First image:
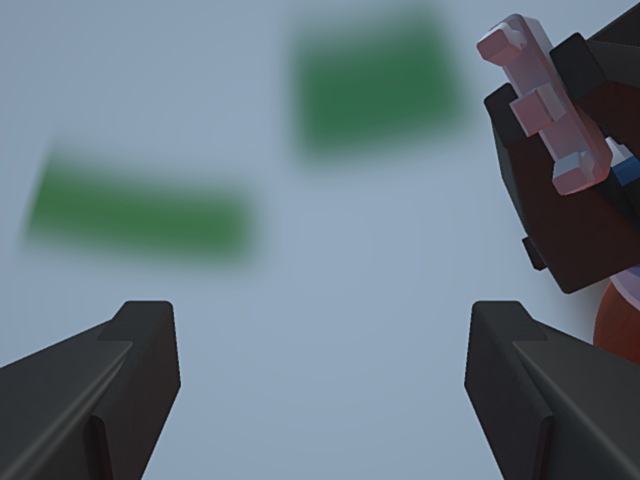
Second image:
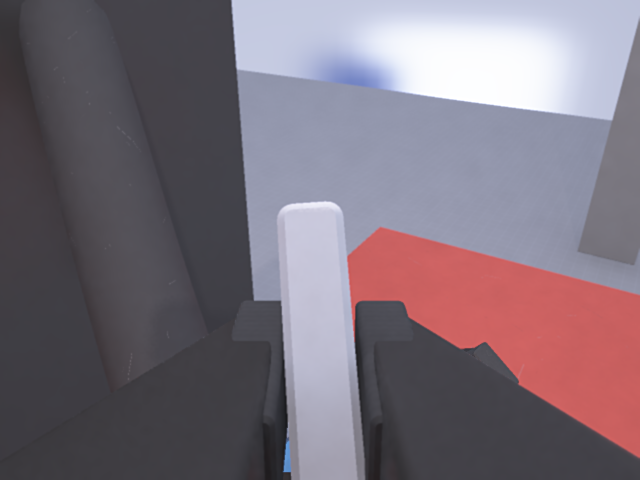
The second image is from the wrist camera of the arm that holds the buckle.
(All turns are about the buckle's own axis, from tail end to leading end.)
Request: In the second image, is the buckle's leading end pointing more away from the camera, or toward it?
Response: away
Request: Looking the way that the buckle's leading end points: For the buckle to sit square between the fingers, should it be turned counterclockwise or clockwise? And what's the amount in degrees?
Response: 4 degrees clockwise
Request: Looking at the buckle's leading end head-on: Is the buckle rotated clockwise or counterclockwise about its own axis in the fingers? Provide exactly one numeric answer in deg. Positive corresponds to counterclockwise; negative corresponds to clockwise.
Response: -4
